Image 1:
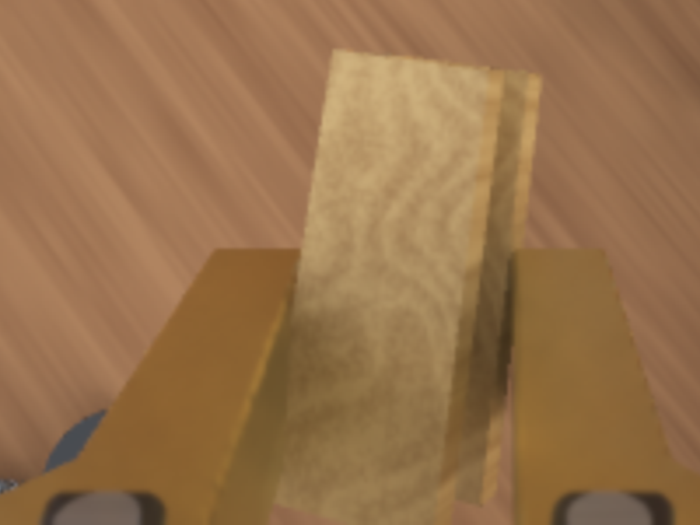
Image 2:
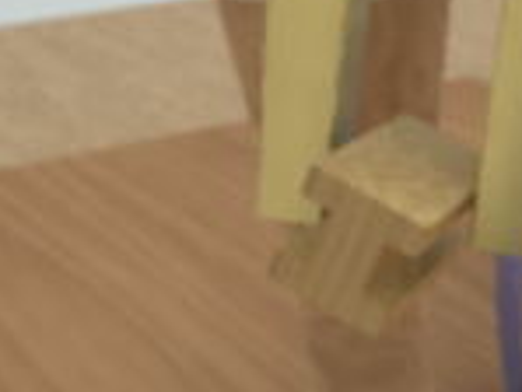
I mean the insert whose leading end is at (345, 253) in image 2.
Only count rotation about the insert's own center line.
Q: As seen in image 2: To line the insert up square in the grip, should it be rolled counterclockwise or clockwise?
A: Counterclockwise

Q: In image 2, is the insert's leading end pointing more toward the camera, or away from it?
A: Toward

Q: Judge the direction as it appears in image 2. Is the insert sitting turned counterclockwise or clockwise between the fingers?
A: Clockwise

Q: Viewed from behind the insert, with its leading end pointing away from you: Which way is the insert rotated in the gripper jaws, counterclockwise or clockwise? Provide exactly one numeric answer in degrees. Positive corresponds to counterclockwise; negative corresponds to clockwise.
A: 19

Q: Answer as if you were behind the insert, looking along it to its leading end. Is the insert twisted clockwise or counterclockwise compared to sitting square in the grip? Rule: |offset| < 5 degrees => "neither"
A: Counterclockwise
